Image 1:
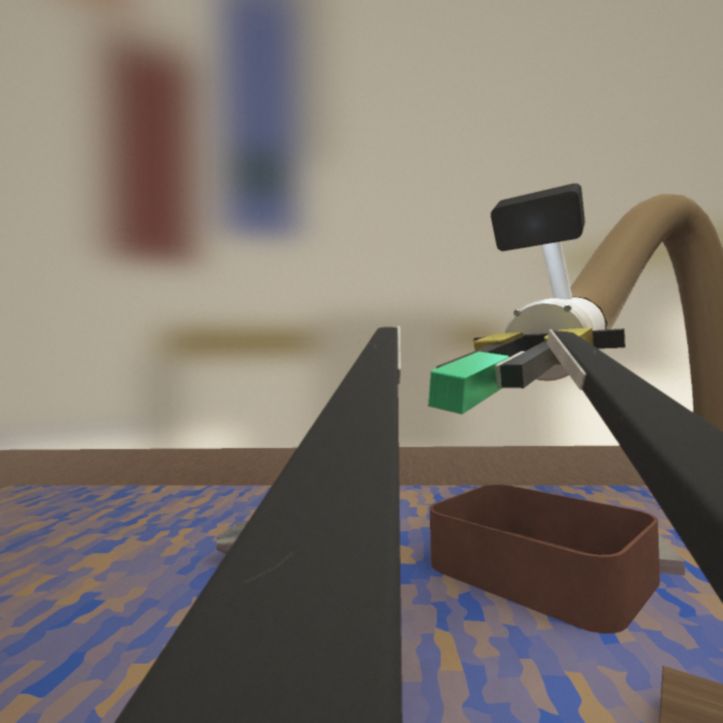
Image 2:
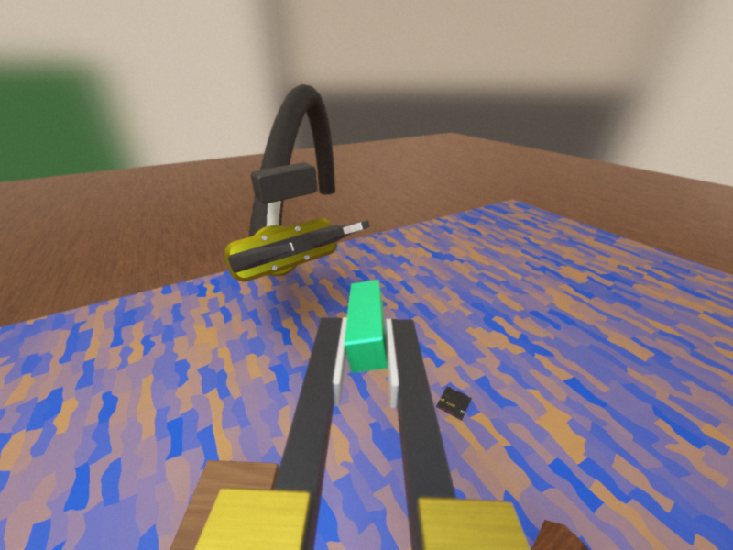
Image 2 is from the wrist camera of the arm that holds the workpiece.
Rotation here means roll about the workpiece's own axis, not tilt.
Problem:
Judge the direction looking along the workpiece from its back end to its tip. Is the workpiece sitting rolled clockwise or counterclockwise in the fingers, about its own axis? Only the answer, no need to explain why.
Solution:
Counterclockwise
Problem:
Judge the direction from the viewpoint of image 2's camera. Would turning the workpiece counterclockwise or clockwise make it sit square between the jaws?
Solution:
Clockwise
